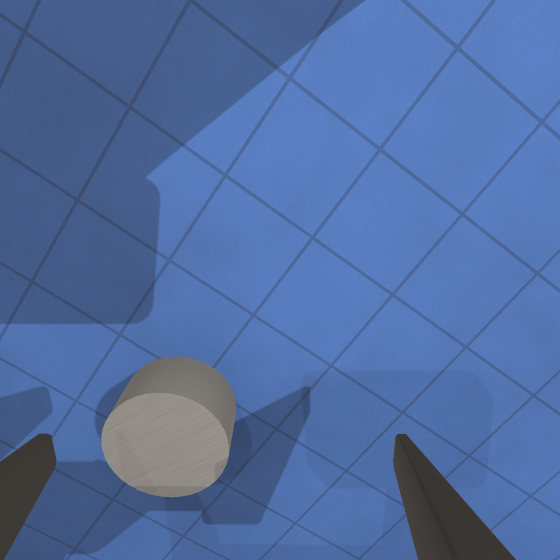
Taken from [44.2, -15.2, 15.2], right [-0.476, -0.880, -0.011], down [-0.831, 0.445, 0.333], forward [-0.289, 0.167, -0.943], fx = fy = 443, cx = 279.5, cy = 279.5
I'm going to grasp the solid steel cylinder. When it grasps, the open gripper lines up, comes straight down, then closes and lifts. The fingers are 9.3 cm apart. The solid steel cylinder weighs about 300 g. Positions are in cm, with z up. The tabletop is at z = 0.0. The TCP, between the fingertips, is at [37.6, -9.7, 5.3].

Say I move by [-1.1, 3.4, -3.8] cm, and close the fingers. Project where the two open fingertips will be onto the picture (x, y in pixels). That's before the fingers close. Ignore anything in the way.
[49, 433] and [297, 434]

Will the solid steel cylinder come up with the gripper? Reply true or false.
true

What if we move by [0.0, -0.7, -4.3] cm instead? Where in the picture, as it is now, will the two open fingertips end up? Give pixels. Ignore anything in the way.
[127, 359] and [385, 359]

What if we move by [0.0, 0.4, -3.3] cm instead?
[92, 386] and [362, 386]

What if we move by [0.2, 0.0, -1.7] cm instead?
[77, 405] and [378, 405]

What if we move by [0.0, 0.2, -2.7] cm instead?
[88, 394] and [369, 394]
